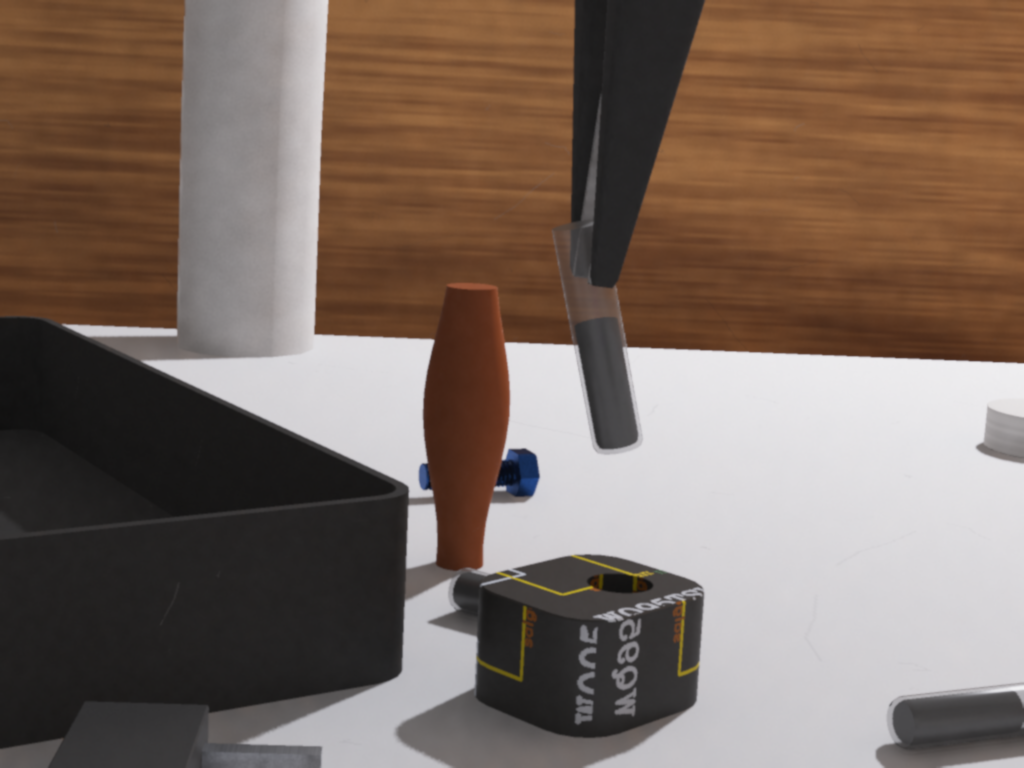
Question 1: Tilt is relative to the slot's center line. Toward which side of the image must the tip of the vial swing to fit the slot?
Left
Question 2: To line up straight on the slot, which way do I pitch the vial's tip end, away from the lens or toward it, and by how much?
Toward the lens, 3°
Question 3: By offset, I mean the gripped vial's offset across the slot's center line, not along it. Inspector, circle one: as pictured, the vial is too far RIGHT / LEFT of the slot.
Left
